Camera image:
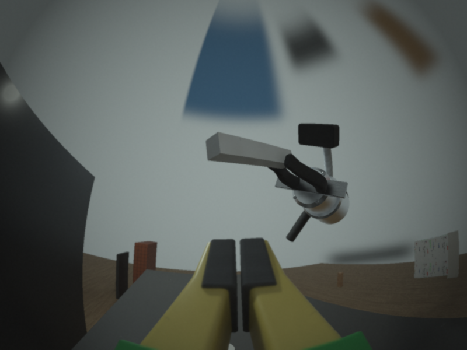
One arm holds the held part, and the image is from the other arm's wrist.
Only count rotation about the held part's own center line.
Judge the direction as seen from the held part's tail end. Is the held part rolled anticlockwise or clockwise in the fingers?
Clockwise
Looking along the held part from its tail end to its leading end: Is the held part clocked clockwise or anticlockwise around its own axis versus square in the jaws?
Clockwise
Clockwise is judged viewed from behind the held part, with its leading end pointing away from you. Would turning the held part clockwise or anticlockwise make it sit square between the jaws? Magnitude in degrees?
19 deg anticlockwise
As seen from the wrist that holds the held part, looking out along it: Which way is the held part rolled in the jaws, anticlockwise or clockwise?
Clockwise
